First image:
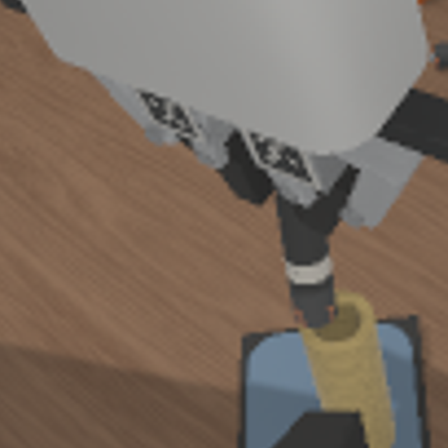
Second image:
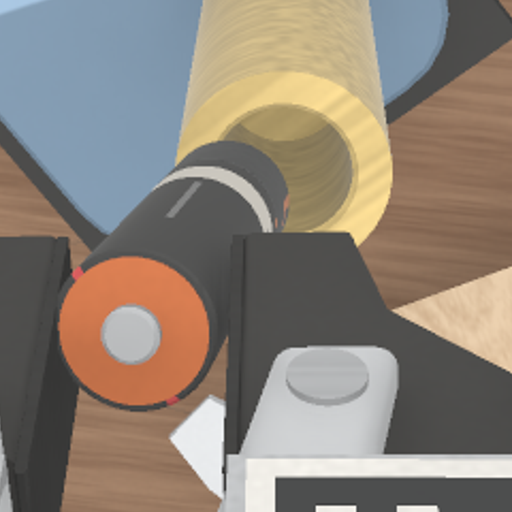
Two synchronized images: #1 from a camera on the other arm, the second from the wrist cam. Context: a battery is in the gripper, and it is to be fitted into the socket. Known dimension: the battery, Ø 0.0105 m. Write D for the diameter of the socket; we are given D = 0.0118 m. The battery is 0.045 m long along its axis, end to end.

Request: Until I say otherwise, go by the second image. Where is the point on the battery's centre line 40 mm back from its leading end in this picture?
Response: (144, 315)
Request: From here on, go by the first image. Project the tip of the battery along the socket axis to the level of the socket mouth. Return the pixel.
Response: (316, 318)
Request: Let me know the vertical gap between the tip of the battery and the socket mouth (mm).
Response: 1.4 mm
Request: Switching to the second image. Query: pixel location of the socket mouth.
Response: (283, 174)
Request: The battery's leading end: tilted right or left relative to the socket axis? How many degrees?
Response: Right, 6°
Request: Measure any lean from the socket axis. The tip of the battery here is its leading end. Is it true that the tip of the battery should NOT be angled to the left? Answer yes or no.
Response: no
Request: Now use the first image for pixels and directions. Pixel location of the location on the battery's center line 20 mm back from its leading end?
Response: (305, 246)
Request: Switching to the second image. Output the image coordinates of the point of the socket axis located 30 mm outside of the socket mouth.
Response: (280, 327)
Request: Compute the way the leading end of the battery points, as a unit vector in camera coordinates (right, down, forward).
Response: [0.22, -0.17, 0.96]
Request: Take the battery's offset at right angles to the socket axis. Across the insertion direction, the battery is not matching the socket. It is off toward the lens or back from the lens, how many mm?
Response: Back from the lens, 2.1 mm.
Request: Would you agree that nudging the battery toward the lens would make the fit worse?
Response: No
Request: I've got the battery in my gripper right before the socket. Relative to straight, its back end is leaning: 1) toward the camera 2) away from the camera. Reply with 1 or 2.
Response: 1
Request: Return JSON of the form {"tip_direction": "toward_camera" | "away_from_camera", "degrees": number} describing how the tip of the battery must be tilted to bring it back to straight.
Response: {"tip_direction": "toward_camera", "degrees": 11}
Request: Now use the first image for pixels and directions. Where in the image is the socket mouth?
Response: (336, 320)
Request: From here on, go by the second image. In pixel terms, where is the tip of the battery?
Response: (228, 200)
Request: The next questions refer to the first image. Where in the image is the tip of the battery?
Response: (315, 315)
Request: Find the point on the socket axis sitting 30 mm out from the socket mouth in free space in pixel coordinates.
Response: (317, 235)
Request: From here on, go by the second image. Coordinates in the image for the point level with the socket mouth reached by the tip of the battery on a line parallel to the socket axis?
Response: (228, 194)
